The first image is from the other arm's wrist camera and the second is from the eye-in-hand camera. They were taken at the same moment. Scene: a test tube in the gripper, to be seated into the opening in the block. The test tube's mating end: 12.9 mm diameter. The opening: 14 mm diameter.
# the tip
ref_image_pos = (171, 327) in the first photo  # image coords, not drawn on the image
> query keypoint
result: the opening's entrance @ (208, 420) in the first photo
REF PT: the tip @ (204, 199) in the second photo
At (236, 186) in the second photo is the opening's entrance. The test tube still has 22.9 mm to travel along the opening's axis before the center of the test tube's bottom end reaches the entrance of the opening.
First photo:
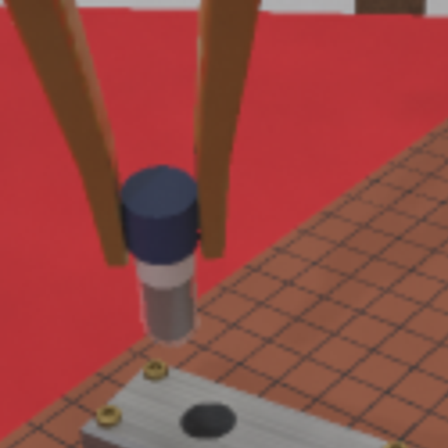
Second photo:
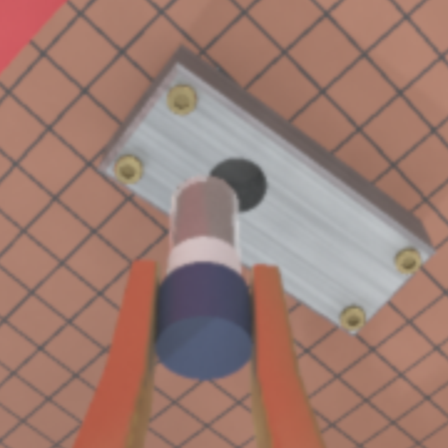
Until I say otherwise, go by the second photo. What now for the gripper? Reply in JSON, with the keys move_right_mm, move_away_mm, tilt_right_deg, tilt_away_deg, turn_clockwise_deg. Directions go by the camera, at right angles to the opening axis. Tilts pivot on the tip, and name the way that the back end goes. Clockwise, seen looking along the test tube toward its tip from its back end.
{"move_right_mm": 6.8, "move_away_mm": 7.5, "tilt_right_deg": -1, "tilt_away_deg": -12, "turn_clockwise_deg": 0}
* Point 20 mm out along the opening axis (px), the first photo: (202, 354)
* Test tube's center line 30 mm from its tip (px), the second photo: (204, 307)
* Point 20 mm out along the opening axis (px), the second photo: (237, 226)
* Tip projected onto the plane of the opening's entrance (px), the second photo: (207, 155)
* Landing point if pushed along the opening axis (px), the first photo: (179, 403)
